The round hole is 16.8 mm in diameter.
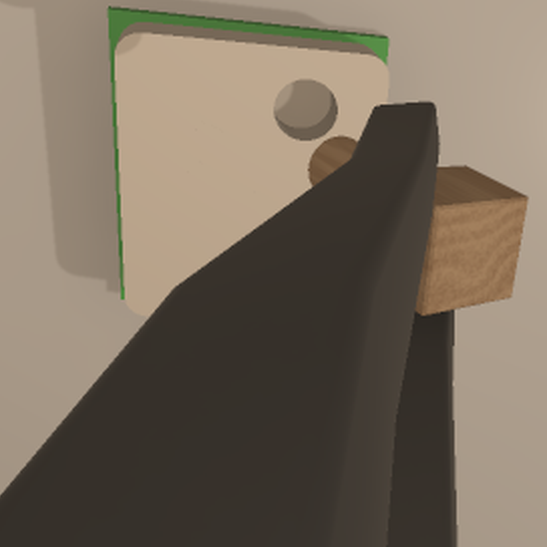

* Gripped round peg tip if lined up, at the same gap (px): (333, 171)
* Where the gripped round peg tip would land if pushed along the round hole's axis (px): (308, 106)
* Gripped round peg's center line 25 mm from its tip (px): (395, 204)
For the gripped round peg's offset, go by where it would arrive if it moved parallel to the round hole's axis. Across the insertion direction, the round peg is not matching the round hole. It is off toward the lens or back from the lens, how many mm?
Toward the lens, 1 mm.
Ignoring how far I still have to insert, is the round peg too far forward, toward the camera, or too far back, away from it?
It's too far forward.
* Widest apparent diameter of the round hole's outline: 64 px
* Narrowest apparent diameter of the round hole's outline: 61 px
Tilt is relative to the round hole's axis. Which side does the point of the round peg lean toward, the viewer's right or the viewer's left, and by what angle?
The viewer's left, 17°
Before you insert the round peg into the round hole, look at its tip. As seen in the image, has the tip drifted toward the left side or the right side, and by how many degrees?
The left side, 17 degrees
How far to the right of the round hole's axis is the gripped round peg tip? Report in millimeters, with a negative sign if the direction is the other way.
+1
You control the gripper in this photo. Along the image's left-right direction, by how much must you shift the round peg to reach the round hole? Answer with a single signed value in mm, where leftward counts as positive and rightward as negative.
+1 mm
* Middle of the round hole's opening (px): (306, 110)
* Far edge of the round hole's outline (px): (318, 138)
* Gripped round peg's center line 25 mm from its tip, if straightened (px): (358, 213)
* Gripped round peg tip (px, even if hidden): (336, 166)
